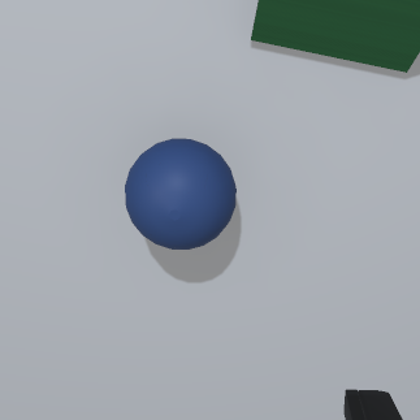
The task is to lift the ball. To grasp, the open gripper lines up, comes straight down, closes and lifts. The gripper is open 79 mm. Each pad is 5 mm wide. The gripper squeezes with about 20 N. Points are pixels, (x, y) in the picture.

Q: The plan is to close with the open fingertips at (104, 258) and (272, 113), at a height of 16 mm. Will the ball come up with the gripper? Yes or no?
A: Yes
